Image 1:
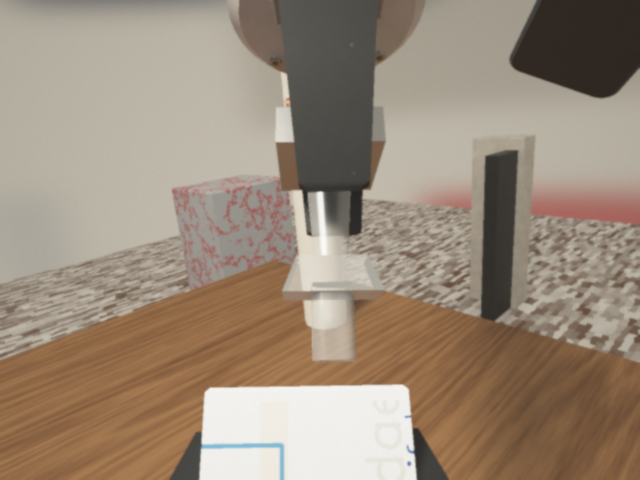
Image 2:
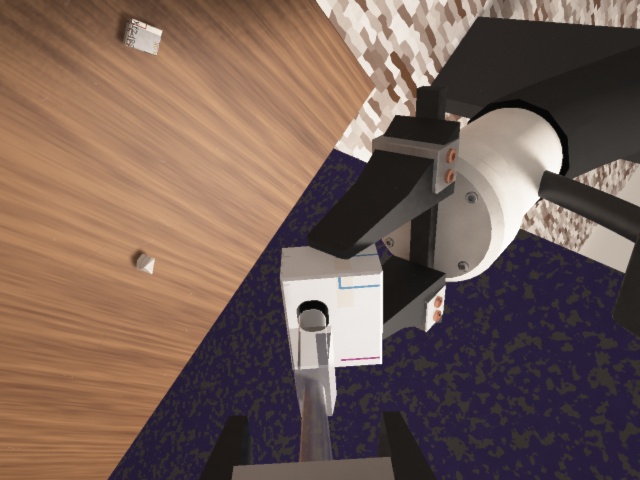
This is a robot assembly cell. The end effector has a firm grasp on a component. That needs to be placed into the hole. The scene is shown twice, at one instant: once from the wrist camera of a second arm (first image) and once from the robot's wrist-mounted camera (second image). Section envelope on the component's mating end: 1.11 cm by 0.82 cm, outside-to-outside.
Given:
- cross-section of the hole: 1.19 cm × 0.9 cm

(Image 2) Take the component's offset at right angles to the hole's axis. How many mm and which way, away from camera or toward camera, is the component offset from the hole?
3 mm toward the camera.
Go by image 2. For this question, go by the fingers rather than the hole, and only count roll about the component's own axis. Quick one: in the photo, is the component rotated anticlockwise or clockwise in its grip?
It's rotated anticlockwise in its grip.
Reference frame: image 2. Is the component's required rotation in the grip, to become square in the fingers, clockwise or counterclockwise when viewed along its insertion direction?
Clockwise
